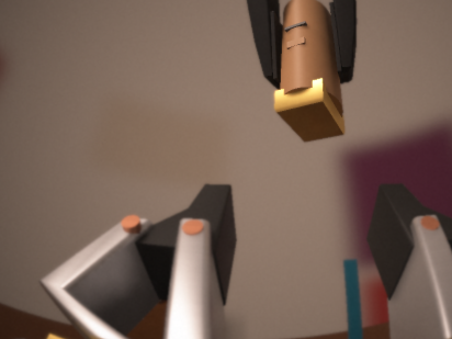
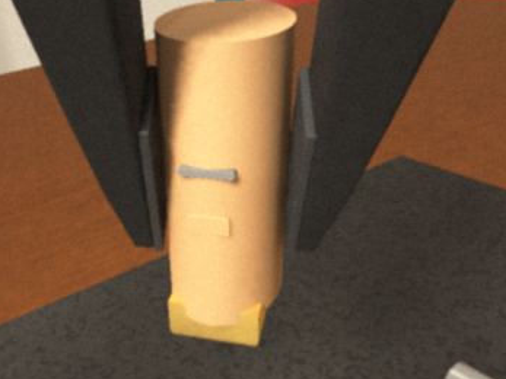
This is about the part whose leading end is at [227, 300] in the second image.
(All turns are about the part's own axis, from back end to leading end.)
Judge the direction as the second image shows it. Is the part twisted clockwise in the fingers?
yes
